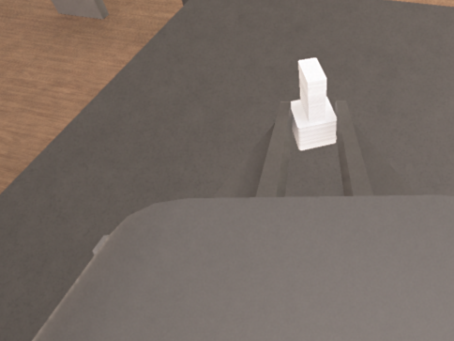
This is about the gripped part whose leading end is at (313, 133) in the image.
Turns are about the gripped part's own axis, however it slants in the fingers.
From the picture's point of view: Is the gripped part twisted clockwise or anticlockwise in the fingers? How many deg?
15° anticlockwise
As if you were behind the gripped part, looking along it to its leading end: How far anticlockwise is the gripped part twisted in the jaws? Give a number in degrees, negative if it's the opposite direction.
15
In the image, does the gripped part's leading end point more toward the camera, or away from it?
Away
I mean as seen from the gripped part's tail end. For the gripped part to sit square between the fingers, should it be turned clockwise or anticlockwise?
Clockwise
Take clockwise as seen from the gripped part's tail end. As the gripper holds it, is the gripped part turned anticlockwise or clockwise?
Anticlockwise
